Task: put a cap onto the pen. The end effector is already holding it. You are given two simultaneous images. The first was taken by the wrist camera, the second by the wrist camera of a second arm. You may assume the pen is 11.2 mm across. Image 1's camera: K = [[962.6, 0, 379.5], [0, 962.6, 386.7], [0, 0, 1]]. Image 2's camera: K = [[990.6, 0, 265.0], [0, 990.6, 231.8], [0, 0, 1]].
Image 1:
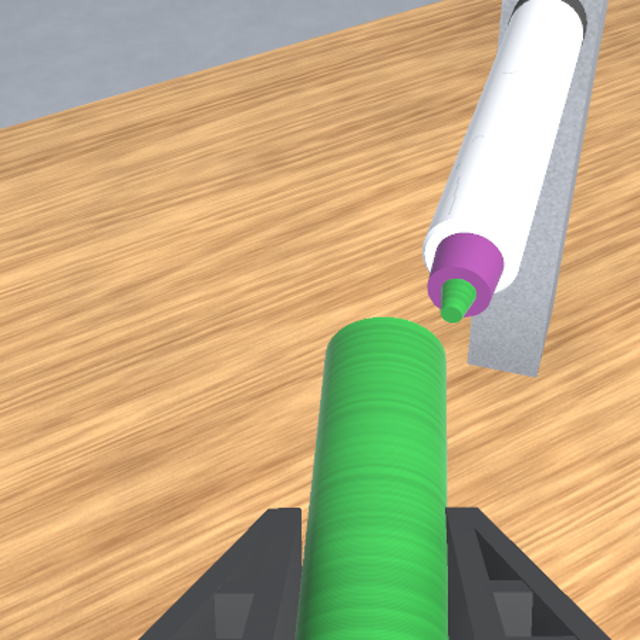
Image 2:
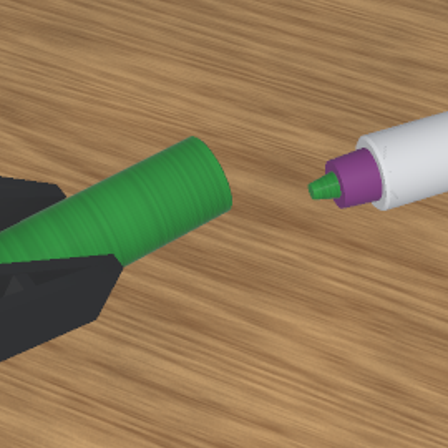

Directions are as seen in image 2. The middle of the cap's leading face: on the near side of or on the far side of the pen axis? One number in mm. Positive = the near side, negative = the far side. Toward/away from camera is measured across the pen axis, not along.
3.5
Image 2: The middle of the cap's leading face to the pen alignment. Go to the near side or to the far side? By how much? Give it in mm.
3.5 mm to the far side
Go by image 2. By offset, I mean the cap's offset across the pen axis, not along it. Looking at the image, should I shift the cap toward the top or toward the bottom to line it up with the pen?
Shift it toward the bottom of the image.
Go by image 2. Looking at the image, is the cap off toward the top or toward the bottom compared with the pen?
It's off toward the top of the image.
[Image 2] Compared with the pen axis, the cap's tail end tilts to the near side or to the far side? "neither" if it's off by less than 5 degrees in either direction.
near side
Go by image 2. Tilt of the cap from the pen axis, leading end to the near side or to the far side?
far side
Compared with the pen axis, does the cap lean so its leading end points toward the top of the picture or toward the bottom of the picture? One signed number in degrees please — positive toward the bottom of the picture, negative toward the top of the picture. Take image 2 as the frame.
-11
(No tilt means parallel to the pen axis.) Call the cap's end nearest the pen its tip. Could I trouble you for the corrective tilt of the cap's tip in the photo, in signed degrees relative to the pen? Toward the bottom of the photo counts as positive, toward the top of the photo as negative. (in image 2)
+11°
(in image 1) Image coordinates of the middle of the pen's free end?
[451, 314]
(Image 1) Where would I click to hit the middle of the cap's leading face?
[385, 358]
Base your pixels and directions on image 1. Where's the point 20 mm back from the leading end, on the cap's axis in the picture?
[379, 481]
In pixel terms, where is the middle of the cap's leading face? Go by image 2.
[210, 173]
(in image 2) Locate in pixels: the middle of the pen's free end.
[311, 191]
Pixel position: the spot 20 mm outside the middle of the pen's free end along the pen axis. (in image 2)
[216, 220]
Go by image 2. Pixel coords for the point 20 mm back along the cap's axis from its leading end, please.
[119, 220]
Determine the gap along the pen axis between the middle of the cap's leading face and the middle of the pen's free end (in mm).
19.2
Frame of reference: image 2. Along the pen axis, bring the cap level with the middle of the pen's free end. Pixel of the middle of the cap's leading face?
[303, 146]
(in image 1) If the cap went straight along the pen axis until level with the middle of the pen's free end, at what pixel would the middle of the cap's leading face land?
[420, 267]
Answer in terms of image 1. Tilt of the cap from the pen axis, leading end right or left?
left
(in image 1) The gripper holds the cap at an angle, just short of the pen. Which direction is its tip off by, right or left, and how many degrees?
Left, 13 degrees
